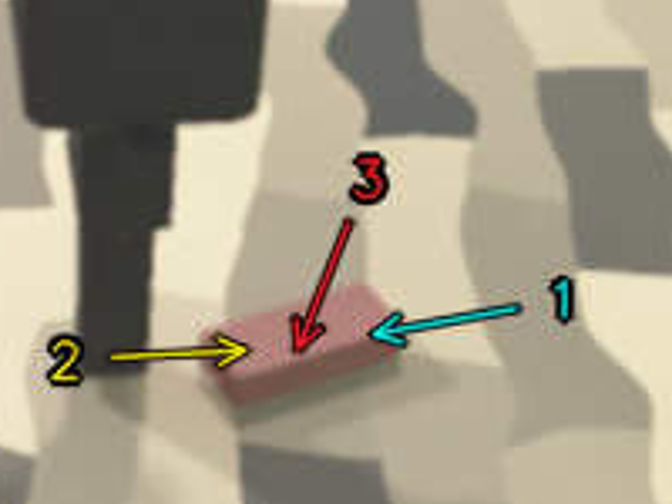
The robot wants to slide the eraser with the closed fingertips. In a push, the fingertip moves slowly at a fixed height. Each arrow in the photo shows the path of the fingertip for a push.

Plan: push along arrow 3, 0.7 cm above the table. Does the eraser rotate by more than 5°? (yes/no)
yes
